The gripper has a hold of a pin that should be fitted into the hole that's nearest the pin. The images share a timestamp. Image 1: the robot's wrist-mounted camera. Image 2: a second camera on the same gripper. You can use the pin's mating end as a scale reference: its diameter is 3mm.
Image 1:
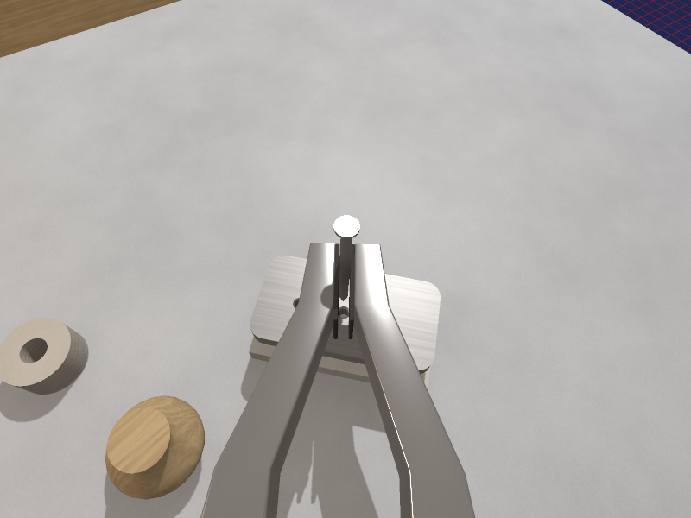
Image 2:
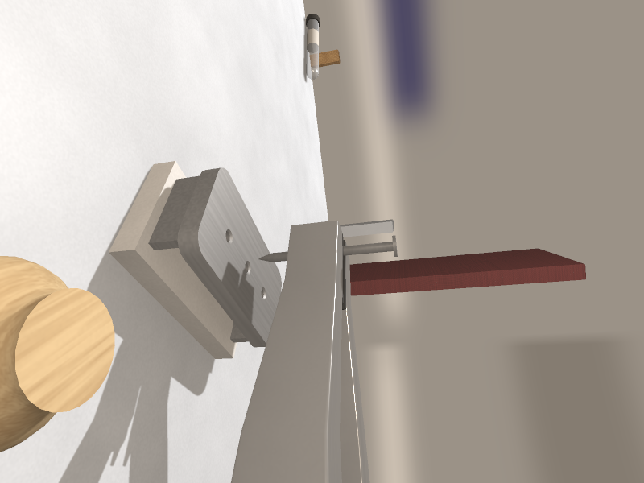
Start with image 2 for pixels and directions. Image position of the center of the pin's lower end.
[259, 258]
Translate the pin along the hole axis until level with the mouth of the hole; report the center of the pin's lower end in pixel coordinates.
[248, 259]
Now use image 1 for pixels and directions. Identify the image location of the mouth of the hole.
[343, 312]
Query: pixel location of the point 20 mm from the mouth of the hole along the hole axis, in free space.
[344, 286]
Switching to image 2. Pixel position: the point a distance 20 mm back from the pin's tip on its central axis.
[318, 253]
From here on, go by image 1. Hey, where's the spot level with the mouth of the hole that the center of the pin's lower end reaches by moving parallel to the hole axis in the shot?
[343, 305]
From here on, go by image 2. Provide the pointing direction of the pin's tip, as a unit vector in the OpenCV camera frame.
[-0.98, 0.10, 0.20]
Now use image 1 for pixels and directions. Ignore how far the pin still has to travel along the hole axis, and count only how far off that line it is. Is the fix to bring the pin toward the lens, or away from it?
Toward the lens, 2.7 mm.
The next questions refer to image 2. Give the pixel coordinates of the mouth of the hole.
[247, 267]
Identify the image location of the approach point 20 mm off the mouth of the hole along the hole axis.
[306, 262]
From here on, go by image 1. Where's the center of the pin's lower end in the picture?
[343, 300]
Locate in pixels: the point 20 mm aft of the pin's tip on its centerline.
[344, 272]
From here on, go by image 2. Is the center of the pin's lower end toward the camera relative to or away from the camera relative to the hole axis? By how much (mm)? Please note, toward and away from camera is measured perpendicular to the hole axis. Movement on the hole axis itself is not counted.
away, 1.0 mm
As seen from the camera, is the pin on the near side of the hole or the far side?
far
